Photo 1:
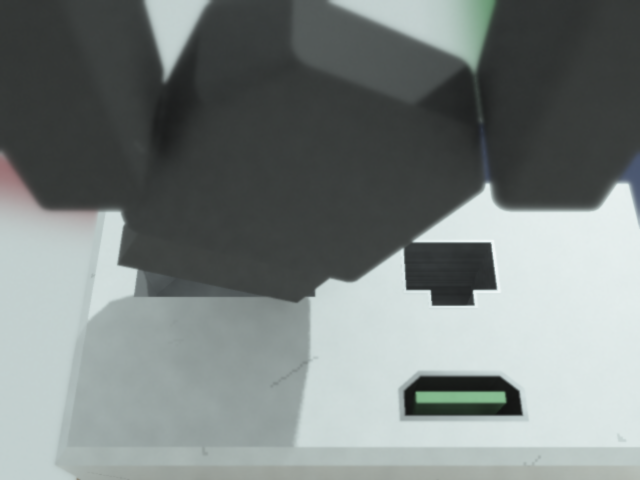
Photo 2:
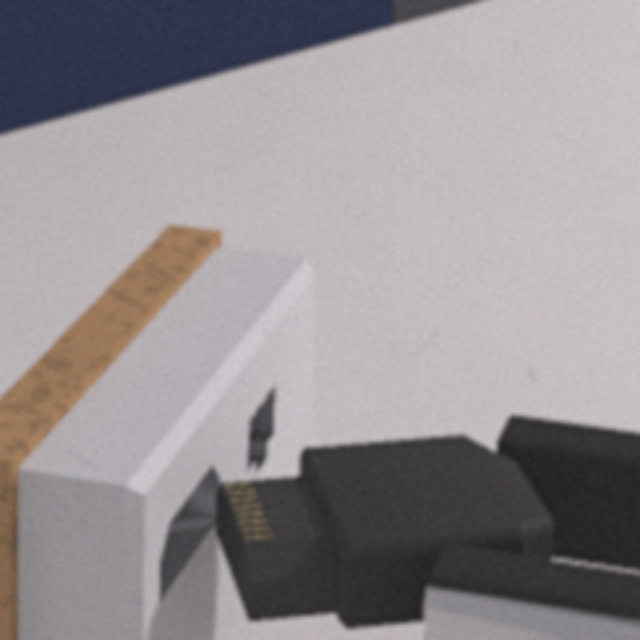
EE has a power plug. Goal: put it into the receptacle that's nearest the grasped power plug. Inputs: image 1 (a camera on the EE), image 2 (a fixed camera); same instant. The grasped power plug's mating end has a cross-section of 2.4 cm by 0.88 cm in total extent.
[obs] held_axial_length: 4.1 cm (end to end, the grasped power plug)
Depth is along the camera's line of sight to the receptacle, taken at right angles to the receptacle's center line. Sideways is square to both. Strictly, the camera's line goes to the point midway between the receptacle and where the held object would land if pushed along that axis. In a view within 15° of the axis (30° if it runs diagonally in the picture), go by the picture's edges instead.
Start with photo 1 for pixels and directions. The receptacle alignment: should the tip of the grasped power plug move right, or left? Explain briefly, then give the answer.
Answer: Tip at [214, 254], receptacle at [226, 266]
Gap along the axis ≈ 5.8 mm
Pushed straight in, it lands at [219, 274]
Its miss has a component of 8.8 px left
Scale that way ≈ 7.38 px/mm
Offset = 8.8 / 7.38 = 1.2 mm
So: Right

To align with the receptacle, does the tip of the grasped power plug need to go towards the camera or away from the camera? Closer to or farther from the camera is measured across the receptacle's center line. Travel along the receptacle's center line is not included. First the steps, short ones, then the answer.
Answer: Photo 1: tip at [214, 254], receptacle at [226, 266]
Photo 2: tip at [230, 543], receptacle at [191, 525]
Let g be the gap along the axis, d the offset away from photo 1's camera, and s the offset to the right in photo 1
s ≈ -1.2 mm
In photo 1 it looks 1.8 mm out along the axis: 0.45 g + 0.89 d + 0.01 s = 1.8
In photo 2 it looks 5.5 mm out along the axis: 0.96 g - 0.21 d + 0.2 s = 5.5
Solving: g = 5.8 mm, d = -0.9 mm
So: Away

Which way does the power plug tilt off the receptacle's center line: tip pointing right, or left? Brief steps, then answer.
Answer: Tip at [214, 254]
30 mm back along its center line: [327, 130]
If it were straight, that would be at [170, 106]
The difference has a component of 146.2 px right
At about 10.65 px/mm, that's 146.2 / 10.65 = 13.7 mm
Its rear end leans asin(13.7 / 30) = 27° that way, so its tip points left
So: Left

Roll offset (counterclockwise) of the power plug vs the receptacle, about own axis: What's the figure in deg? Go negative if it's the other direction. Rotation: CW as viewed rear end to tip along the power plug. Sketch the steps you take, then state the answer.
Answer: Across its tip, its midline runs from [121, 233] to [296, 274]
Matched to the receptacle, that would run from [121, 233] to [296, 274]
So it's rolled about 0°
So: 0
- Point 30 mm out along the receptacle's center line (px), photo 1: [191, 134]
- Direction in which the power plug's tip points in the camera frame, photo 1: [-0.48, 0.41, 0.77]
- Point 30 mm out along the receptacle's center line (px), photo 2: [412, 561]
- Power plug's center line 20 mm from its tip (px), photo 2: [379, 530]
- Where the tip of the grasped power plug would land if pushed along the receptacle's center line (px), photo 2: [188, 537]

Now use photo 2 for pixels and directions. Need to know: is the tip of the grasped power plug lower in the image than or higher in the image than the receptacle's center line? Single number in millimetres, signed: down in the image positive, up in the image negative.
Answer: 1.5

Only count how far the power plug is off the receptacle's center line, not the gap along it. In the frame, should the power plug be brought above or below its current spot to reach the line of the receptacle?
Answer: Above

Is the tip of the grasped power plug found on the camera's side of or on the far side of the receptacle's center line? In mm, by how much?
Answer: 0.2 mm to the camera's side

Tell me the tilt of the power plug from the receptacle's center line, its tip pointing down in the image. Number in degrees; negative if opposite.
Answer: 13

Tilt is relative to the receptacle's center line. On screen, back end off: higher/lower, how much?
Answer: Higher, 13°

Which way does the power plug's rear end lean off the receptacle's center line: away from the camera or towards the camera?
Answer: Away

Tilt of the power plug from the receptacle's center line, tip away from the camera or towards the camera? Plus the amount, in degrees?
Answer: 26 degrees towards
